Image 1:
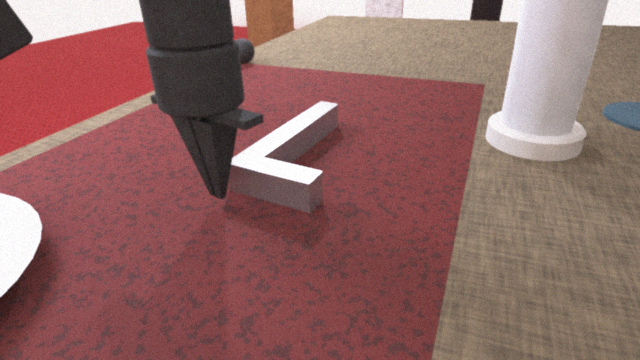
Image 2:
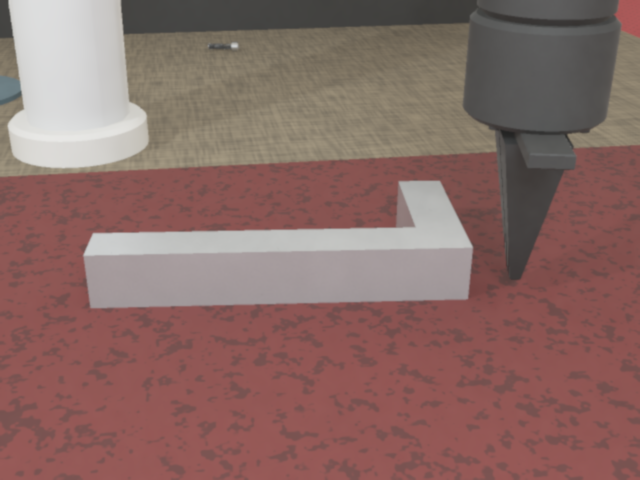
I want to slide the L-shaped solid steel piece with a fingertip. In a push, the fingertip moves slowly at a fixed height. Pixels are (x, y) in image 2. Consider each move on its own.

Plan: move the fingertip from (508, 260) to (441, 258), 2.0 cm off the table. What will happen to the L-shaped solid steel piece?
It slides along with almost no turn.

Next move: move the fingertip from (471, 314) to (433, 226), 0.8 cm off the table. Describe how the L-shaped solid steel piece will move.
It slides, and turns counterclockwise by about 35° (seen from above).

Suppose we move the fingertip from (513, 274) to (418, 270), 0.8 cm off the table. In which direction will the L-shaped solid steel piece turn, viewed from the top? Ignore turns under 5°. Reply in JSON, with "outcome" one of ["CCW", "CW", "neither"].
{"outcome": "neither"}

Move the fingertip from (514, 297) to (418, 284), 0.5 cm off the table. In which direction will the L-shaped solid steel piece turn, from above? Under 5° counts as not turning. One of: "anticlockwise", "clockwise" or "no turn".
no turn

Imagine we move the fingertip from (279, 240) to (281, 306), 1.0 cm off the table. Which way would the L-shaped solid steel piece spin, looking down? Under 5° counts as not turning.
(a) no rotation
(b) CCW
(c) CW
b

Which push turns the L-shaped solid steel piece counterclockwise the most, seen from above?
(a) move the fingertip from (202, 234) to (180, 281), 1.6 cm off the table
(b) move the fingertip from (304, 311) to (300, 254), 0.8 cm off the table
(a)
